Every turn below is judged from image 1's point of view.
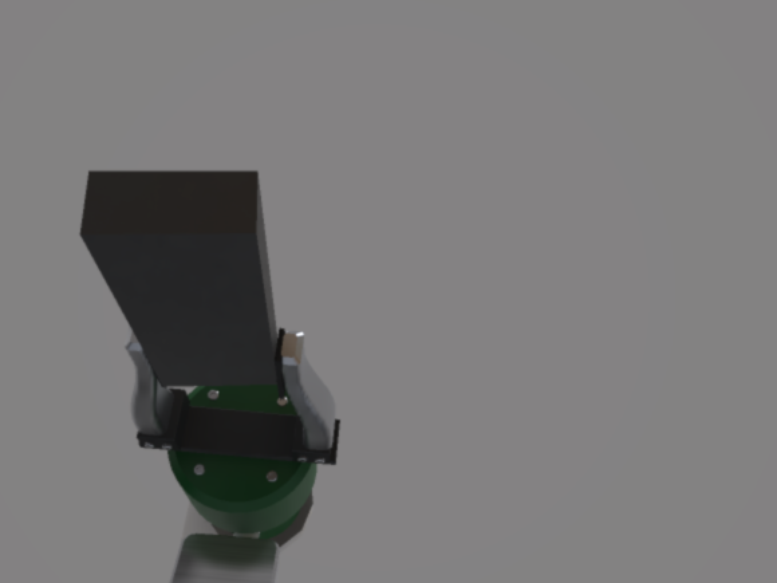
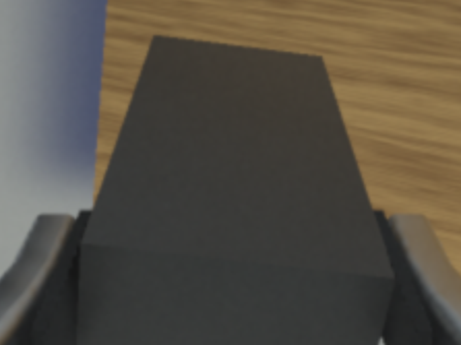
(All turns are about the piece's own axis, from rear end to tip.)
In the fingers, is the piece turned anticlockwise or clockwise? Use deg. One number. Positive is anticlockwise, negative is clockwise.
+7

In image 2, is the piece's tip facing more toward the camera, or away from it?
away

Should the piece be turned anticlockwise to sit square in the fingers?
no
